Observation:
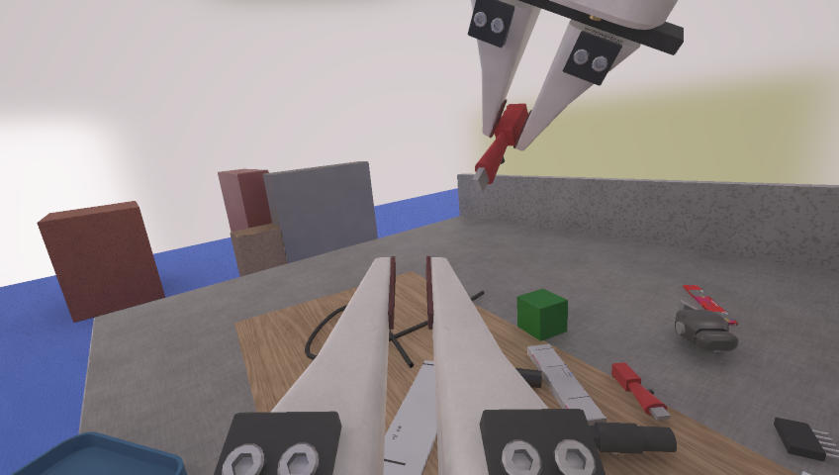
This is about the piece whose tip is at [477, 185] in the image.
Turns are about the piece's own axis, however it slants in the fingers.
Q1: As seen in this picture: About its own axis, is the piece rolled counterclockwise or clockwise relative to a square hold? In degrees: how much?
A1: 28 deg counterclockwise

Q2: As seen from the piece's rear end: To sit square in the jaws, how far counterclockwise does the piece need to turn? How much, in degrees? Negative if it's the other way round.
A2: 28
